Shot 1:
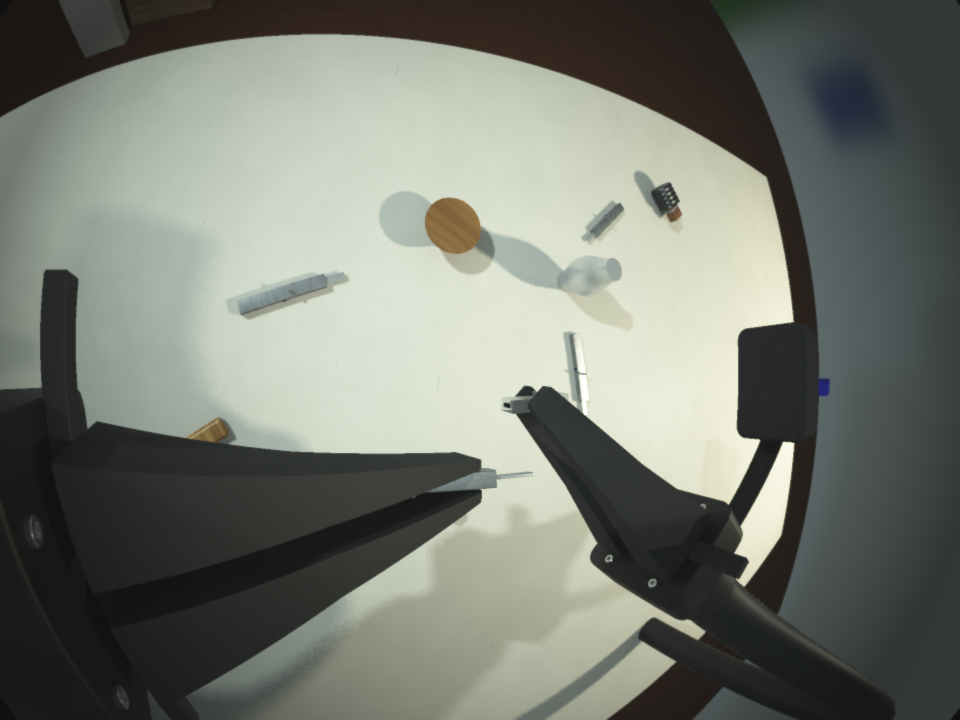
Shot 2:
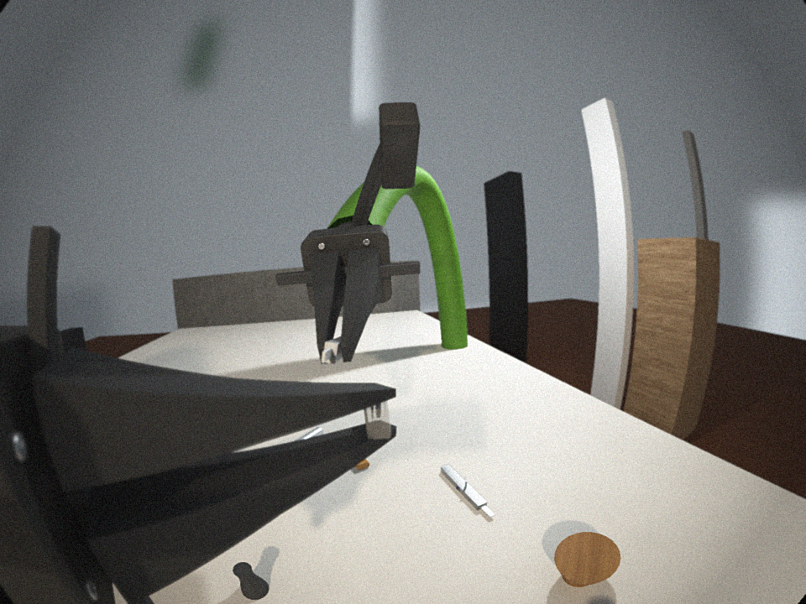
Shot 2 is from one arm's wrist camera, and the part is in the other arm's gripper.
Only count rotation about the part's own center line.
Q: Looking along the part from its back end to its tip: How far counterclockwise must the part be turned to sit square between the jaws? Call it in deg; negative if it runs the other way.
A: -14

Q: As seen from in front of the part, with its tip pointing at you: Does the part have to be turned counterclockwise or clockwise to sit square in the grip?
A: Counterclockwise

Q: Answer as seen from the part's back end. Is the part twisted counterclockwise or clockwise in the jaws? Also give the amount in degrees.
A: 14° counterclockwise
